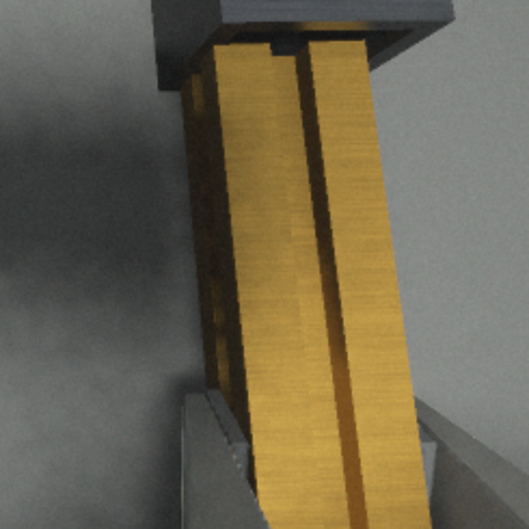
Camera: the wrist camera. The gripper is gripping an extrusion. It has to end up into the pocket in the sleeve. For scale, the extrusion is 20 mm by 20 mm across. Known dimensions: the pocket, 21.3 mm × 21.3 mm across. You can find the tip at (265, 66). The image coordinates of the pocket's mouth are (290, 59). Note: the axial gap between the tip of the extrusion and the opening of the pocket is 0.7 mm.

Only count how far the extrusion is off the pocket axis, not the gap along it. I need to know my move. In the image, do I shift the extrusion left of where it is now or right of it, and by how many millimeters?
Right of it, 4 mm
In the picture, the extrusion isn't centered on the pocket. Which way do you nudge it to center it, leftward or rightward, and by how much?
Rightward, 4 mm
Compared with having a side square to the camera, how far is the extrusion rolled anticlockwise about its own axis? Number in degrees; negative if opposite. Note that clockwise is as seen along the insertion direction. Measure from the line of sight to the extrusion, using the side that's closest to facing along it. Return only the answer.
-19
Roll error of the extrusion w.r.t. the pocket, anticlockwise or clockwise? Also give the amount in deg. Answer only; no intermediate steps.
4° anticlockwise
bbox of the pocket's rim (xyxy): [195, 32, 401, 82]
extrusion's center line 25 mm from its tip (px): (284, 241)
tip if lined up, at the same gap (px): (291, 64)
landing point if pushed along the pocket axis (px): (264, 61)
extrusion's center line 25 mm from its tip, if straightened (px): (285, 241)
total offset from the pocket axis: 4 mm
